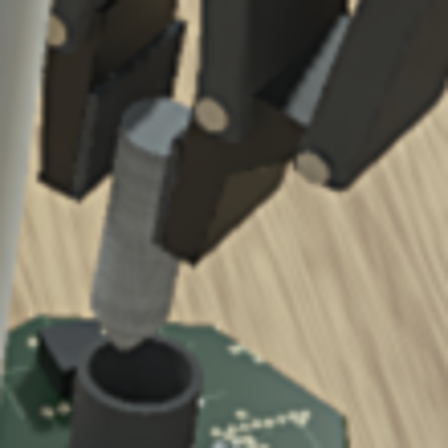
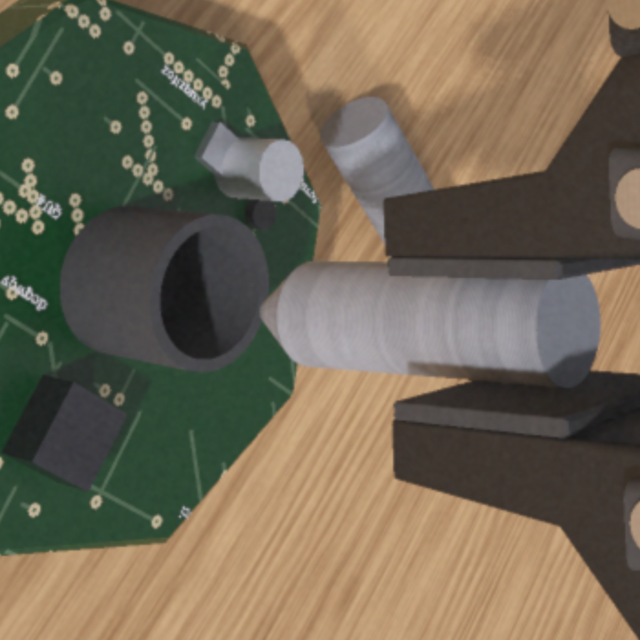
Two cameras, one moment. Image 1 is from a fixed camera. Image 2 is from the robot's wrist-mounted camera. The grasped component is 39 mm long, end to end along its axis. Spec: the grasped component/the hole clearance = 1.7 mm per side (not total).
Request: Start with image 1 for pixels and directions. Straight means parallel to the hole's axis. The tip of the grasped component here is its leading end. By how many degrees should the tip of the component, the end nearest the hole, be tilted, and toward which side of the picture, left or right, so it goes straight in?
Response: 3° to the right
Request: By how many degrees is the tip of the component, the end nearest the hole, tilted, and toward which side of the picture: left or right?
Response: 3° to the left
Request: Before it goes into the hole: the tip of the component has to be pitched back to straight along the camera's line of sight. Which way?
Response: Toward the lens
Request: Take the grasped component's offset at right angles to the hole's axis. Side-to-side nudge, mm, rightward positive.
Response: 3 mm
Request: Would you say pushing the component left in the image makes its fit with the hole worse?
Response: Yes
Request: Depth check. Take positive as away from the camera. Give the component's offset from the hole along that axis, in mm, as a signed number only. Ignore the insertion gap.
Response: -2
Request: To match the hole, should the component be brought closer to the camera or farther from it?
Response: Farther
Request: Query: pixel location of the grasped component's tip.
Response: (123, 341)
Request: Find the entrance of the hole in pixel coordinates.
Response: (140, 370)
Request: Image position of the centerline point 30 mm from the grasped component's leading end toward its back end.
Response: (155, 176)
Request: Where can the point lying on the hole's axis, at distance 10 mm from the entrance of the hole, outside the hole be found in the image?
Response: (147, 315)
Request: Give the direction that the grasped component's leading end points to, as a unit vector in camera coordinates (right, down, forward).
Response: [-0.10, 0.71, 0.70]
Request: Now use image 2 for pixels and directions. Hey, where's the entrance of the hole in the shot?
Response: (212, 293)
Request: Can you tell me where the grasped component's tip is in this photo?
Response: (268, 311)
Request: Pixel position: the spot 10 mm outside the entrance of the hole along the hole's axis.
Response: (276, 302)
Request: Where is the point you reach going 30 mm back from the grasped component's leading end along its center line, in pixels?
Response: (492, 322)
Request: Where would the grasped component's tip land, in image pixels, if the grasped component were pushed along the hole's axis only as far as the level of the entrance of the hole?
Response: (230, 305)
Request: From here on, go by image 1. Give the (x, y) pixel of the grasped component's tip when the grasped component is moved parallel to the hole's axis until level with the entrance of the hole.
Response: (119, 375)
